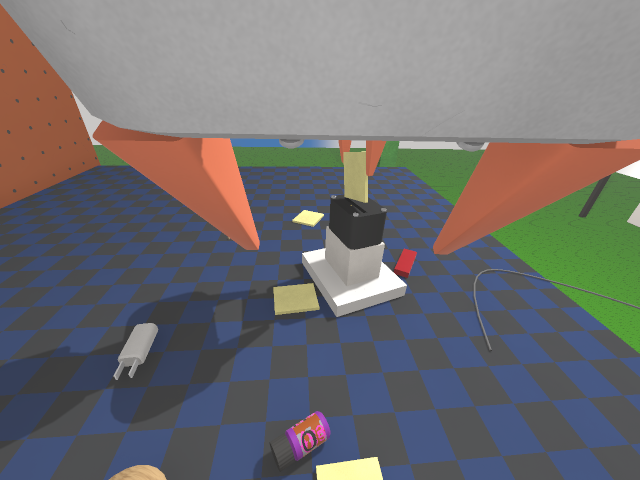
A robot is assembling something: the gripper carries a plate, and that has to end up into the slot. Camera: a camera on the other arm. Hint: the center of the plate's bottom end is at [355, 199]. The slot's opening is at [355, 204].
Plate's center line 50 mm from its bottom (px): [355, 157]
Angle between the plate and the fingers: 12°
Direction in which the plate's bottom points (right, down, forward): [0.06, 0.94, 0.33]
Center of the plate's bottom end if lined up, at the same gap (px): [355, 199]
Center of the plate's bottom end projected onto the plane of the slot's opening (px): [355, 204]
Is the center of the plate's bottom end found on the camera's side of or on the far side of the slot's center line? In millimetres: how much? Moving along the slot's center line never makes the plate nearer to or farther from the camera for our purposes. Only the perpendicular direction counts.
Can't tell exactly from this view: somewhere between 7.0 mm to the camera's side and 6.0 mm to the far side. I'd look again from closer, or from another side.
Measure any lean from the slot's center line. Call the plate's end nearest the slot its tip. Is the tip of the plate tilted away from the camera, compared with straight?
No
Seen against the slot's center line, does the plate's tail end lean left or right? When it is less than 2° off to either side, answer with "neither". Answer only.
Left
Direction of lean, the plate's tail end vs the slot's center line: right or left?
Left
